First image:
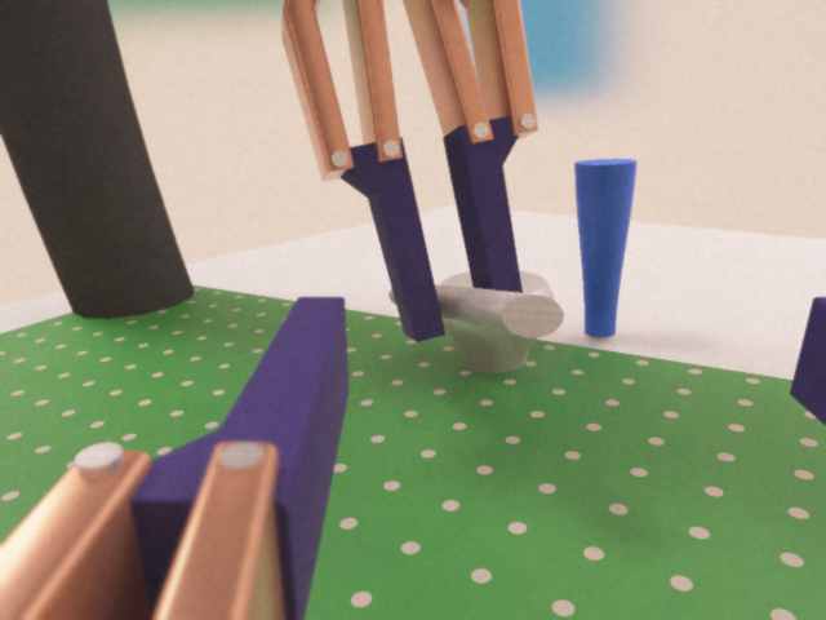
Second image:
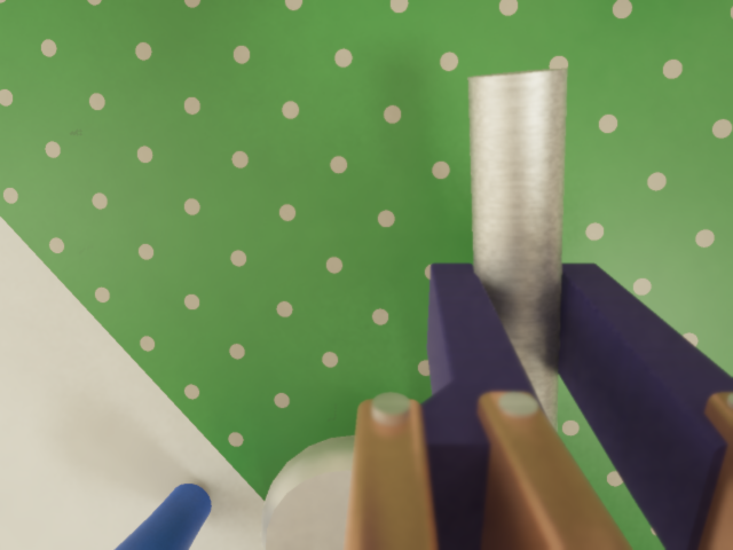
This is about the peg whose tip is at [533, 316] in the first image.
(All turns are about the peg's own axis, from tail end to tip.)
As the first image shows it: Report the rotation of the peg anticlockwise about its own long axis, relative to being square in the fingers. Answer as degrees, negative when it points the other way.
-16

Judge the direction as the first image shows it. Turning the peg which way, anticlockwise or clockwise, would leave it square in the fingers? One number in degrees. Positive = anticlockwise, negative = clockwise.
+16

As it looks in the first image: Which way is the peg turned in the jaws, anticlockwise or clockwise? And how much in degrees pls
clockwise, 16°
